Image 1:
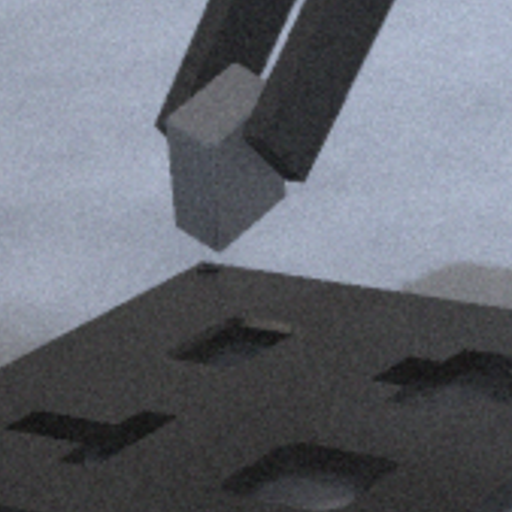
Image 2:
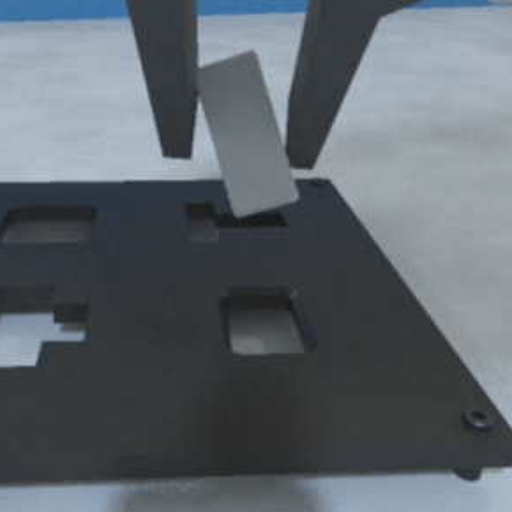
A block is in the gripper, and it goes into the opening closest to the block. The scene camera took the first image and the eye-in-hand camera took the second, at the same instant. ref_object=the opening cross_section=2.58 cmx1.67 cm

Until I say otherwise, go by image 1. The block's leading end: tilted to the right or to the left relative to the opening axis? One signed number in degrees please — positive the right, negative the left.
0
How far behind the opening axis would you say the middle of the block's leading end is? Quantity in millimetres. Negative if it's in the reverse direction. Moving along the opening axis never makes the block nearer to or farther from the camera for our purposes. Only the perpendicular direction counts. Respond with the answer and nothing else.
1.3
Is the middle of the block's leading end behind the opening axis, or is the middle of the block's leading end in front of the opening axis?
behind
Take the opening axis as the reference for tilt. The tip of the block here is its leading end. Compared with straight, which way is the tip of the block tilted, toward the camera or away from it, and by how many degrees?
Away from the camera, 27°
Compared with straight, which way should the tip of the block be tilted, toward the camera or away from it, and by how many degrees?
Toward the camera, 27°
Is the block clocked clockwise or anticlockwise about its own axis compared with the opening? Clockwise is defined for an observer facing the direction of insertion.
clockwise
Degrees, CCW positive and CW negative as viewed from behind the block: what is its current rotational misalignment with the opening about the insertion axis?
-9°
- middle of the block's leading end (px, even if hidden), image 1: [231, 212]
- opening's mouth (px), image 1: [233, 341]
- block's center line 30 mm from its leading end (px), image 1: [222, 103]
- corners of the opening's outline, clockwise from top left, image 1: [167, 354], [234, 317], [297, 327], [231, 366]
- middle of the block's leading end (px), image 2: [269, 207]
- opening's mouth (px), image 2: [264, 317]
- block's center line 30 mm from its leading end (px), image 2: [228, 68]
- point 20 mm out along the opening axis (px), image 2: [268, 236]
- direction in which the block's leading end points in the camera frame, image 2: [0.28, 0.96, 0.01]
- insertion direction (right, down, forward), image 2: [0.00, 0.92, 0.39]
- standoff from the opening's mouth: 27.7 mm
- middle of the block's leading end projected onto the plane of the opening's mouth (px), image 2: [262, 322]
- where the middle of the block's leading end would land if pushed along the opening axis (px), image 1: [241, 338]
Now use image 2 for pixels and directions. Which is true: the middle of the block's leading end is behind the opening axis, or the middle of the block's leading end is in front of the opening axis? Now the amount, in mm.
in front, 2.2 mm
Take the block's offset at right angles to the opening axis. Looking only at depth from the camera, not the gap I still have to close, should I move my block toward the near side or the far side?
Toward the far side.
